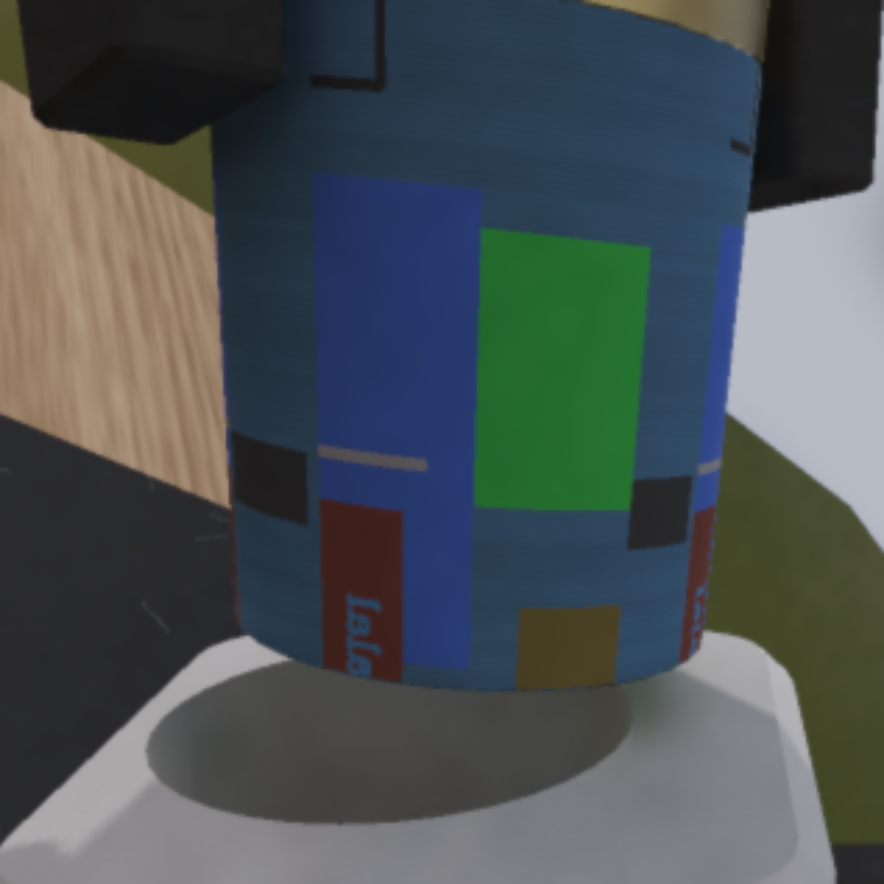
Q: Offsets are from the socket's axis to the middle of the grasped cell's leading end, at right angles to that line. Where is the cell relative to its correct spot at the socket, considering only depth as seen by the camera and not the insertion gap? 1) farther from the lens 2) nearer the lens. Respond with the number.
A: 1
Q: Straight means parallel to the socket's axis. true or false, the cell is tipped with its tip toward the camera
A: true
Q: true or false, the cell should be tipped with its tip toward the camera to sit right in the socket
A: false
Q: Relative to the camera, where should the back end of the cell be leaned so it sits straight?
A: Toward the camera
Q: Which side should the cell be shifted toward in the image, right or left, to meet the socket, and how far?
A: Left, 6 mm
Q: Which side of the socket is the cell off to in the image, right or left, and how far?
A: Right, 6 mm
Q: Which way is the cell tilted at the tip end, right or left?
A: Left
